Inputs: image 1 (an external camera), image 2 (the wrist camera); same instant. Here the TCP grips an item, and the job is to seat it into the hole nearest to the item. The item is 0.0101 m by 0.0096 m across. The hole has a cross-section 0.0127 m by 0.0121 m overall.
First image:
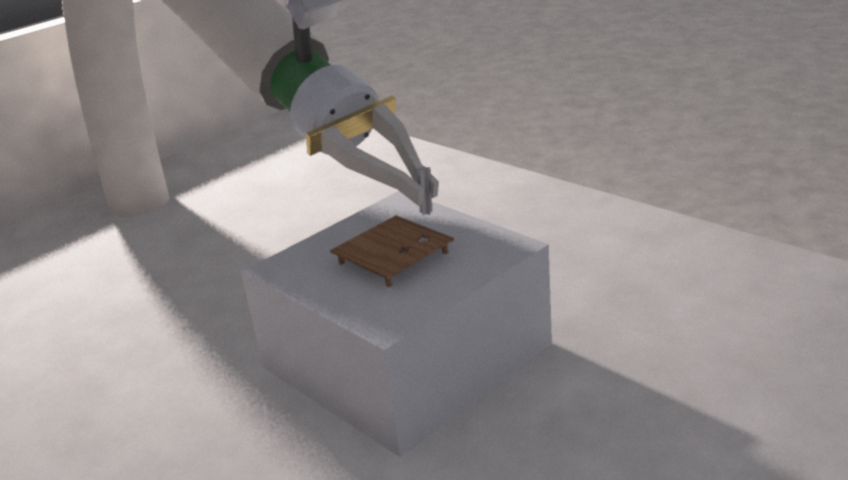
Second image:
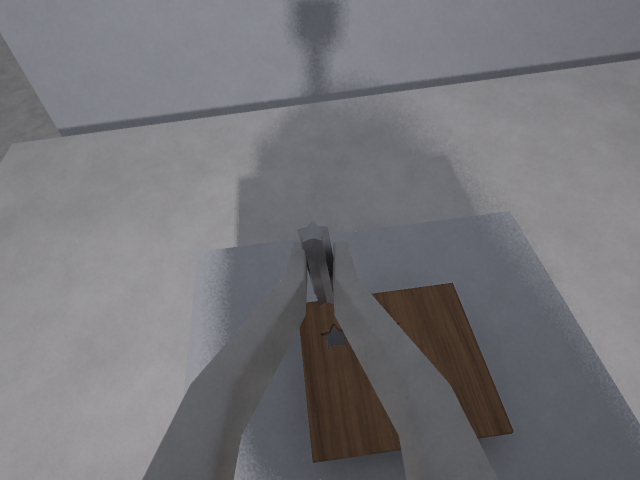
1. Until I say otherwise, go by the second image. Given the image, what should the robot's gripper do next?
Swing the item's tail end 4 deg to the right, pivoting on its tip. Turn it 7 deg anticlockwise, as seen from its tail end. Move the item 2.1 mm to the right and 4.4 mm toward the viewer. Then push it straight in.

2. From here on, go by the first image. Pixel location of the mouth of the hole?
(423, 238)

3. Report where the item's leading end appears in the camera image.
(426, 212)

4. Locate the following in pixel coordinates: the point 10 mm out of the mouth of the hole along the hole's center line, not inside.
(422, 227)

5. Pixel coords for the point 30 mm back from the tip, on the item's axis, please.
(424, 176)

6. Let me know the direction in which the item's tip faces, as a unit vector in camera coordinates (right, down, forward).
[0.04, 0.90, 0.44]

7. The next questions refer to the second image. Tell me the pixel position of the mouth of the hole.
(335, 336)

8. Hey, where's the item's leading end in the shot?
(326, 295)

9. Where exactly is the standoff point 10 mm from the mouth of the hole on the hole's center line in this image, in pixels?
(334, 323)

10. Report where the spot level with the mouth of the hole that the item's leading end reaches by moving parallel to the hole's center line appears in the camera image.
(329, 327)

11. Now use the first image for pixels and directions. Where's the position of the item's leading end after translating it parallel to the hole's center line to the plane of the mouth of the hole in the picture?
(429, 239)

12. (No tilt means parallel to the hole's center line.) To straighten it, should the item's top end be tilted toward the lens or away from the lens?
Toward the lens, 3 degrees.
